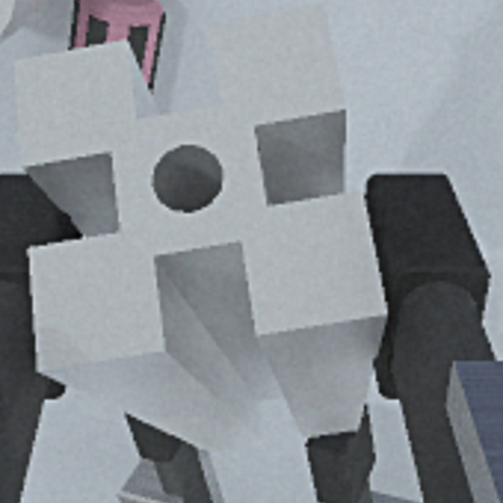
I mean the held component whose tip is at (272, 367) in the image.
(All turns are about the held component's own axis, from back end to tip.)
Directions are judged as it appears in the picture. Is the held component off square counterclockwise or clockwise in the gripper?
Counterclockwise
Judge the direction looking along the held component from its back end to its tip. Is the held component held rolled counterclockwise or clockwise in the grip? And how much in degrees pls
Counterclockwise, 8°
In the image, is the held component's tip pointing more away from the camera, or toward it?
Away
